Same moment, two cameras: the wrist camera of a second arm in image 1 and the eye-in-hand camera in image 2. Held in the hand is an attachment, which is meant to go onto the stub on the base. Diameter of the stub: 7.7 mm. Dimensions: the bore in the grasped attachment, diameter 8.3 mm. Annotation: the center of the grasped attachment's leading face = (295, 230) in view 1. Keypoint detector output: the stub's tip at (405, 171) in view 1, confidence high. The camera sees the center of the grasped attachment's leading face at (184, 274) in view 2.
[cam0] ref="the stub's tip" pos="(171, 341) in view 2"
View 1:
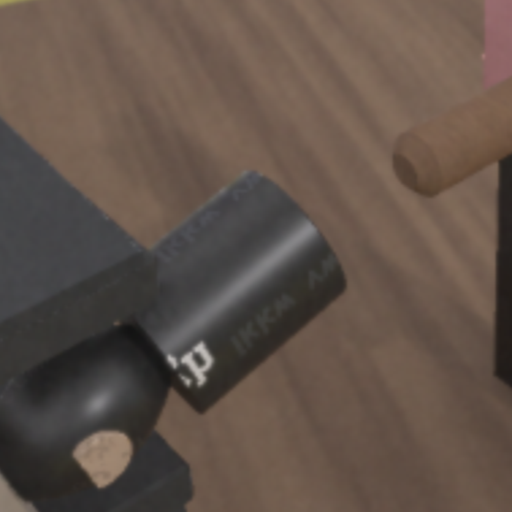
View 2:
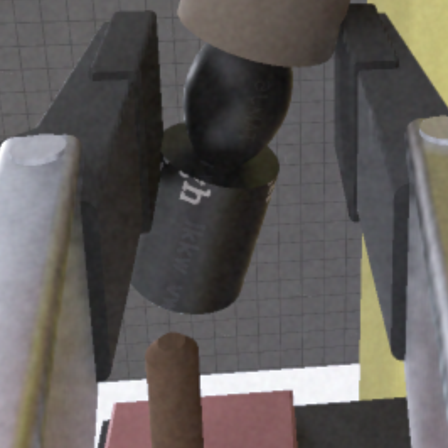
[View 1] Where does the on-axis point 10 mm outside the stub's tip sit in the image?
(333, 210)
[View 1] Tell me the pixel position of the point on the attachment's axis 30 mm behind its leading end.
(65, 421)
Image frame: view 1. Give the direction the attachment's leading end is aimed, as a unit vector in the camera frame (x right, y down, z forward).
[0.75, -0.59, 0.30]
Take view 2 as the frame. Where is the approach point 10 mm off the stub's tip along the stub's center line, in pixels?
(167, 281)
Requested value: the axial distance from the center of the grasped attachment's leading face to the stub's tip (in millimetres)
13.0 mm
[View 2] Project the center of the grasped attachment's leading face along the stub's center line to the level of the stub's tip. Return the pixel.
(188, 353)
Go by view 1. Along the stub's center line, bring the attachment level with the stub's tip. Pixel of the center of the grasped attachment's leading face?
(388, 180)
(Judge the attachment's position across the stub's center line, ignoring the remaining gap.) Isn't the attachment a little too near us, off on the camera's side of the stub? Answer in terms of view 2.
Yes
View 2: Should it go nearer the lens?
No
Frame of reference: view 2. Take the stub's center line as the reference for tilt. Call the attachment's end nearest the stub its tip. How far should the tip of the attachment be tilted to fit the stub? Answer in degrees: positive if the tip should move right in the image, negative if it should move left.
+17°
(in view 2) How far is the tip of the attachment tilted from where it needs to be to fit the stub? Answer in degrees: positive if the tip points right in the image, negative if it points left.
-17°
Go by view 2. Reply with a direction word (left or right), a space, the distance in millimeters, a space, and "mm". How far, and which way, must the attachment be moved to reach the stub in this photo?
left 2.3 mm
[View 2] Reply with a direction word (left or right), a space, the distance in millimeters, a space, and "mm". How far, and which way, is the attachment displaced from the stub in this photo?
right 2.3 mm
